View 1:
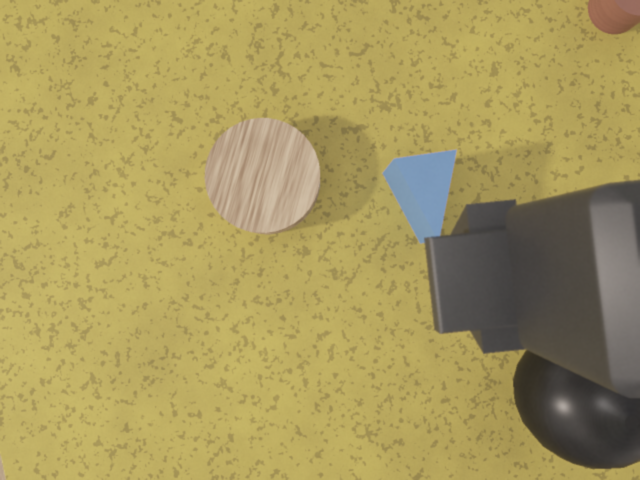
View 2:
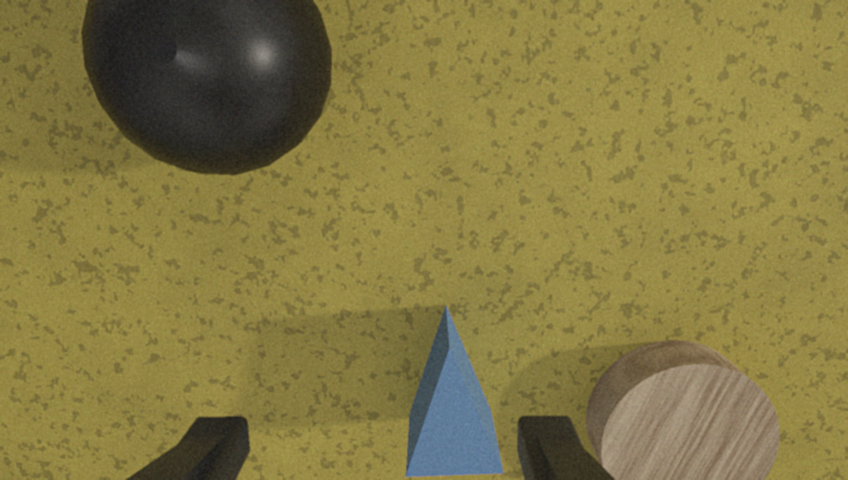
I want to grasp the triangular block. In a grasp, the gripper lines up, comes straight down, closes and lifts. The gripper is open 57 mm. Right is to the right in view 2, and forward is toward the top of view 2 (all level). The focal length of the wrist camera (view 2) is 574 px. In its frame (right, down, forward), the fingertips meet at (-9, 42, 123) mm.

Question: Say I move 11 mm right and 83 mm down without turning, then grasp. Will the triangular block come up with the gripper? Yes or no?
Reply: No

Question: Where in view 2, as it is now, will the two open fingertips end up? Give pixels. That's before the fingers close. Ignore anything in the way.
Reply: (351, 302) and (512, 302)
